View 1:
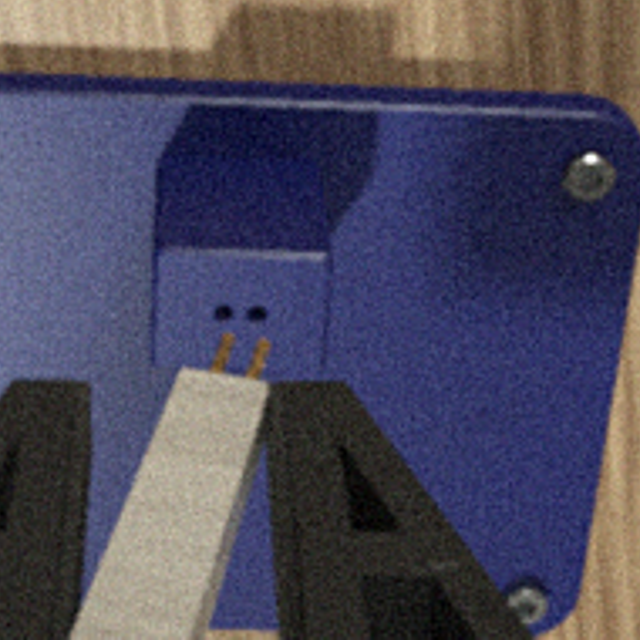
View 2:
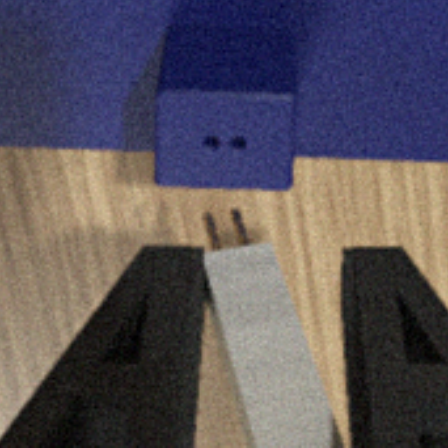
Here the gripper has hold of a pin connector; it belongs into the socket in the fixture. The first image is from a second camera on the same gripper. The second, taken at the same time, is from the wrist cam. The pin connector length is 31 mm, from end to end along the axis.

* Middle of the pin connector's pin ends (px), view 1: (246, 341)
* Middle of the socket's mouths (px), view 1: (240, 314)
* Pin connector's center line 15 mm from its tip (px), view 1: (194, 485)
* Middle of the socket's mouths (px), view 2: (224, 143)
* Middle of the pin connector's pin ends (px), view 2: (220, 214)
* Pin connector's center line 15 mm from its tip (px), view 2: (260, 340)
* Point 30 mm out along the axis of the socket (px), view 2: (208, 390)
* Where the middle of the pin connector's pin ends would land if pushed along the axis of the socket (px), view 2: (223, 169)
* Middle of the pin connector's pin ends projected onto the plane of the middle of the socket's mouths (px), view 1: (242, 282)
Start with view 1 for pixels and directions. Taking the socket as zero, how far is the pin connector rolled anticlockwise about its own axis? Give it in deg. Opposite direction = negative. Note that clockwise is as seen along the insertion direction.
2
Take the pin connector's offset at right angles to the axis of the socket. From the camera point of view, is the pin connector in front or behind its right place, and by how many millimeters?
In front, 2.9 mm
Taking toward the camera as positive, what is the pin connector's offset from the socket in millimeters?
2.9 mm
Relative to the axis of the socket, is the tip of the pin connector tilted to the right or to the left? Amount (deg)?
14° right
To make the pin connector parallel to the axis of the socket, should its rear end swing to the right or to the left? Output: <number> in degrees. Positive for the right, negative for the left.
14
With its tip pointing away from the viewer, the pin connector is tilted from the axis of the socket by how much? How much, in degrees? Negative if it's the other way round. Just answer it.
4
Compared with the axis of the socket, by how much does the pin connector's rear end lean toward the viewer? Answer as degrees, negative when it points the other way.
4
